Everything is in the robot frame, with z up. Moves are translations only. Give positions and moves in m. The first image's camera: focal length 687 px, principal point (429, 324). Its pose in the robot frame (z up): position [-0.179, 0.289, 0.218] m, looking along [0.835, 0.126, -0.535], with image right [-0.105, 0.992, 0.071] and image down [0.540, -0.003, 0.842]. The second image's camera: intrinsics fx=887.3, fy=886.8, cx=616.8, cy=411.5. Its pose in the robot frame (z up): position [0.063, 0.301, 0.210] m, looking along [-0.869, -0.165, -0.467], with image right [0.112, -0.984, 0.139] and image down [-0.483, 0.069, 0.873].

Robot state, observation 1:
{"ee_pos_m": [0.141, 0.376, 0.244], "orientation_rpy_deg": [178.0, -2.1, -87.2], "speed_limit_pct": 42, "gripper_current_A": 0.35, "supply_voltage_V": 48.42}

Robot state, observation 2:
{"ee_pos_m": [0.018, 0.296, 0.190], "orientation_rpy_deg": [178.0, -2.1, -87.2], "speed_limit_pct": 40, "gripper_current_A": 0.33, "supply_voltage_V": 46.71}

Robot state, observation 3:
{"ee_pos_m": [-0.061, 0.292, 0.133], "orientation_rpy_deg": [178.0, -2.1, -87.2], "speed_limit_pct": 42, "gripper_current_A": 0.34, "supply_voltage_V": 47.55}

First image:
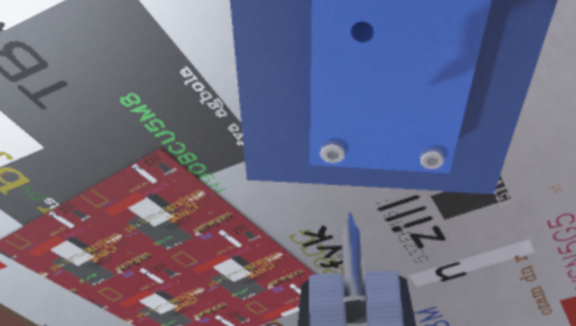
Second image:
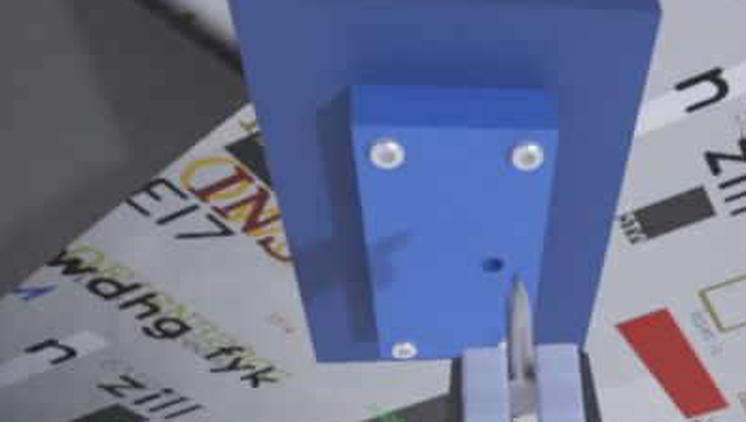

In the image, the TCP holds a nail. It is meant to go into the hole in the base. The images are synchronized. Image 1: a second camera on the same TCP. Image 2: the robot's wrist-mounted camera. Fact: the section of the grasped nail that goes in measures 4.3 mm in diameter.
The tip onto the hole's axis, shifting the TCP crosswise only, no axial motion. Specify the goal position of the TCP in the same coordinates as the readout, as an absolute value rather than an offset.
[-0.090, 0.294, 0.133]
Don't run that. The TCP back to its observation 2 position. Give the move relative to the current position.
[0.079, 0.004, 0.057]
